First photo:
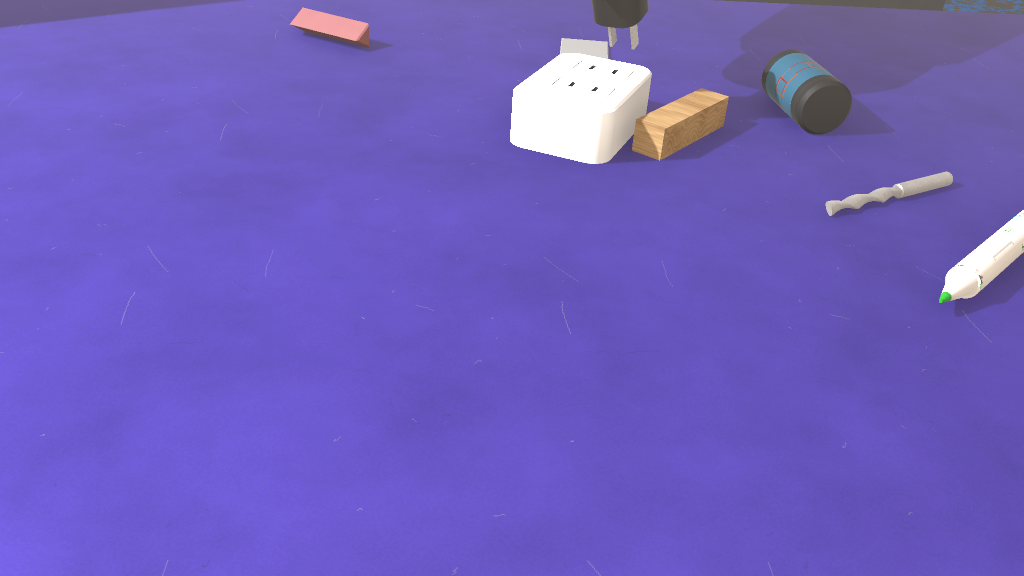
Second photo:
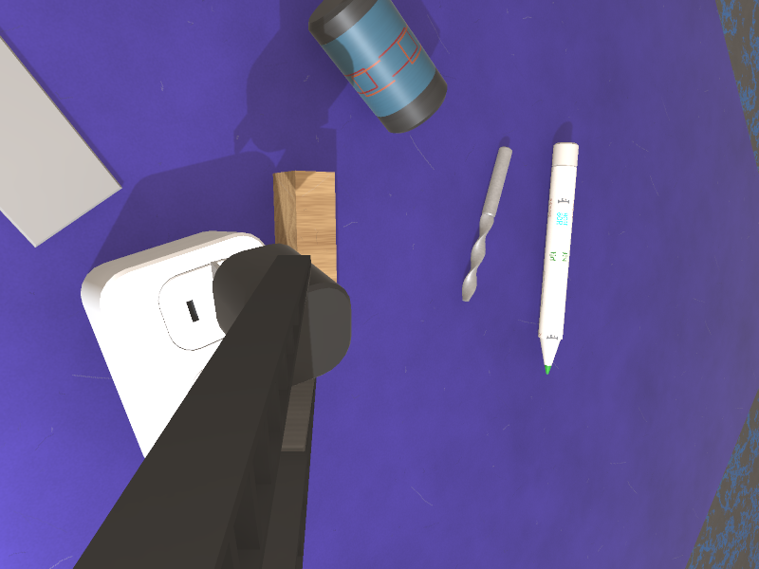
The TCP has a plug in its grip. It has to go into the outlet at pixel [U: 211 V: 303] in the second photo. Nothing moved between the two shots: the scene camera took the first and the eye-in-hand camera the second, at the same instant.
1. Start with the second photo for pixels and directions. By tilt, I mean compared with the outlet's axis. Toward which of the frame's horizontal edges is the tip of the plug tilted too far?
Toward the top edge

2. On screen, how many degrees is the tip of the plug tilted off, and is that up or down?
18°, up

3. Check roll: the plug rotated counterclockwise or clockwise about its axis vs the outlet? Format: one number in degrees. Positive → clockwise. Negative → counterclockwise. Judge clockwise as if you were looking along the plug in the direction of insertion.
+4

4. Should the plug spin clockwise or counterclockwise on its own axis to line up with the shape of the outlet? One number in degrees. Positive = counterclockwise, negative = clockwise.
+4

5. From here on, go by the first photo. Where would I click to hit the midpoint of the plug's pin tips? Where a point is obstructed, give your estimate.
(624, 45)

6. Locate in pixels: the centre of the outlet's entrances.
(603, 69)

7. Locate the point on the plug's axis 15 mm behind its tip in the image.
(621, 20)

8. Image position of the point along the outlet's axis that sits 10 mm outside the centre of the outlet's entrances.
(605, 51)

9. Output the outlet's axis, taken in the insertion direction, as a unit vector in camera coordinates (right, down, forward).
[-0.06, 0.84, 0.54]

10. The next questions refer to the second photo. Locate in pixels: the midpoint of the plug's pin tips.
(234, 265)

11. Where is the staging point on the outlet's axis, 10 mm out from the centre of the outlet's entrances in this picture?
(224, 307)

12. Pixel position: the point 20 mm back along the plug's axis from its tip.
(261, 292)

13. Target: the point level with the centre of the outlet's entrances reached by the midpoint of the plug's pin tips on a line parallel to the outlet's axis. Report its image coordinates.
(219, 262)

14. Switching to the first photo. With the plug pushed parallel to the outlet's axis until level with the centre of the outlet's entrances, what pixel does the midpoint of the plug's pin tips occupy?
(621, 65)
